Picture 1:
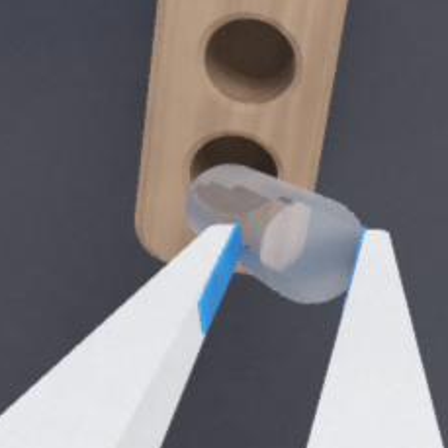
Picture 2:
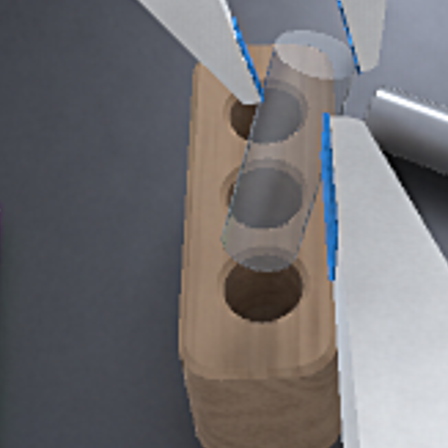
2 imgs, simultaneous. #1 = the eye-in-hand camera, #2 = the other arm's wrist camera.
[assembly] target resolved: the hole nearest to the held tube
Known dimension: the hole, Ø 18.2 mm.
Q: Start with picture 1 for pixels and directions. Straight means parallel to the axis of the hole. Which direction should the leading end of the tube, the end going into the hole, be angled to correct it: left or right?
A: right

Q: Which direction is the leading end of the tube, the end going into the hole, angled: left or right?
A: left

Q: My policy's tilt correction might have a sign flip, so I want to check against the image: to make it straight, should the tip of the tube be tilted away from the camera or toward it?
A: The tip should be tilted toward the camera.
